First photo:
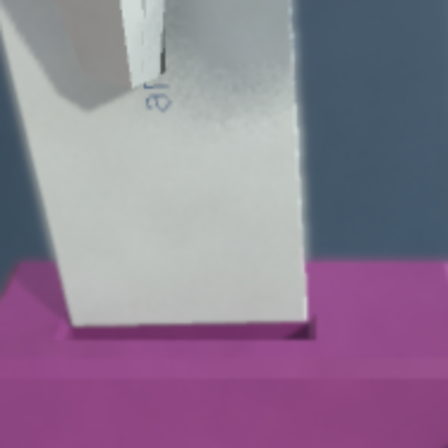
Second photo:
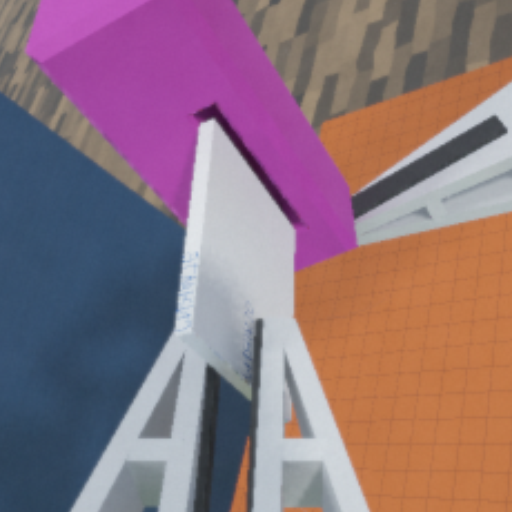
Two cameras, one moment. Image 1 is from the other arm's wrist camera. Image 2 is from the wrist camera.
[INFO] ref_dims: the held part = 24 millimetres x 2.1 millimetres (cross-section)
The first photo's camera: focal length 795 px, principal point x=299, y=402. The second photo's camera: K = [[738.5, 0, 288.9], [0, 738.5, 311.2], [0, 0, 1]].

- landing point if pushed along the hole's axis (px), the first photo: x=191, y=326
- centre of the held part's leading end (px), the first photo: x=190, y=319
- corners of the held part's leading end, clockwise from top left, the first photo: x=78, y=317, x=306, y=311, x=306, y=322, x=73, y=327
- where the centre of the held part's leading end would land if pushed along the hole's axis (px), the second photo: x=251, y=176
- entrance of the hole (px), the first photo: x=187, y=326
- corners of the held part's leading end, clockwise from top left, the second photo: x=200, y=123, x=214, y=117, x=294, y=228, x=282, y=232
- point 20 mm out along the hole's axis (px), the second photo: x=256, y=284

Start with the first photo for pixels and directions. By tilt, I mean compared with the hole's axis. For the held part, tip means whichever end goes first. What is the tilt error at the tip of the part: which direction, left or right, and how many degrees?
Right, 2°

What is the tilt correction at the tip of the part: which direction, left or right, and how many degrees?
Left, 2°
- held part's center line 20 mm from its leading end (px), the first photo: x=161, y=121
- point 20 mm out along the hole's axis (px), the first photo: x=166, y=140

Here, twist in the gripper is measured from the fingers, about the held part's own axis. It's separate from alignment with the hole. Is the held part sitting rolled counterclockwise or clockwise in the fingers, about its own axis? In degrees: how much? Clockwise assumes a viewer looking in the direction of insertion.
counterclockwise, 25°
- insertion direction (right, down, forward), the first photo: [0.00, 0.75, 0.66]

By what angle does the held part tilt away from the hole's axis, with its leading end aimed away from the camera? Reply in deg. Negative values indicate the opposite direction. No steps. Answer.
-7

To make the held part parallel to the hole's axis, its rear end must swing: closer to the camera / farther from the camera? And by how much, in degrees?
closer, 7°
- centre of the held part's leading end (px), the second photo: x=251, y=180

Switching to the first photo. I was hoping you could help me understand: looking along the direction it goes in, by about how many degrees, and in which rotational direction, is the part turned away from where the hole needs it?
2° clockwise

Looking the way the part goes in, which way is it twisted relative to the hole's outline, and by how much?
Clockwise, 2°
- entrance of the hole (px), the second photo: x=252, y=177
